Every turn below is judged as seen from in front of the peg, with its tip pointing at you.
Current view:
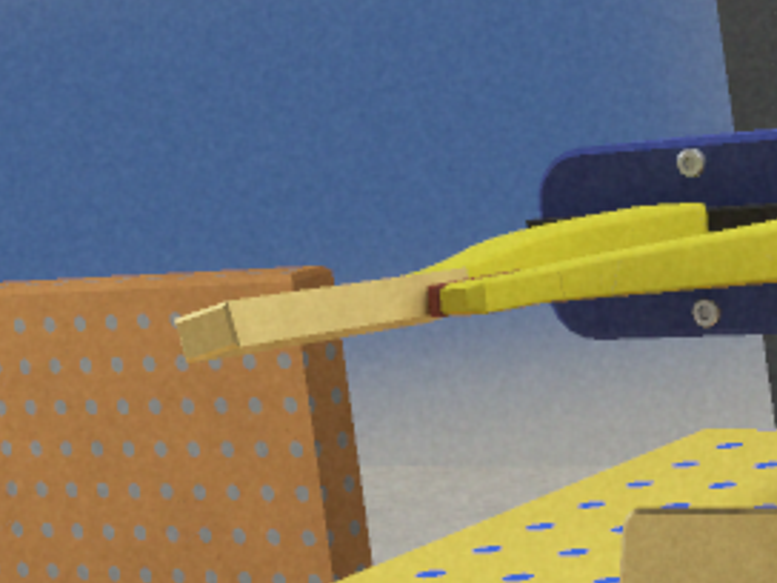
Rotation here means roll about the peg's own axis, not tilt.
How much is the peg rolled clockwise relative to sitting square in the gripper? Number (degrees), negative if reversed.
-14
